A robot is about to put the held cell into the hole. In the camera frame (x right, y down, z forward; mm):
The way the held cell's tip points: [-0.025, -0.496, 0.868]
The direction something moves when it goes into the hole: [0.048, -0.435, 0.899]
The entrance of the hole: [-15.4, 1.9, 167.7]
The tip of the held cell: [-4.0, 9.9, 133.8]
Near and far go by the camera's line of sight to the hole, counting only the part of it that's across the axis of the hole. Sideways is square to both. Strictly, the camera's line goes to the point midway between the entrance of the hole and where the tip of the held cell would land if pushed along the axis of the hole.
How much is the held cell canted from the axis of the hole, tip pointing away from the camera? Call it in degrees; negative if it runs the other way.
-3

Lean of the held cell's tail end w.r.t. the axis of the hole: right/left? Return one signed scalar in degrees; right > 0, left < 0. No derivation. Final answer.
5

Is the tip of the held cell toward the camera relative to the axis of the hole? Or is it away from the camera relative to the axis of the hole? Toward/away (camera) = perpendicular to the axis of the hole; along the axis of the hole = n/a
toward

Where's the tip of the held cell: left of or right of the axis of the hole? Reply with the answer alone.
right
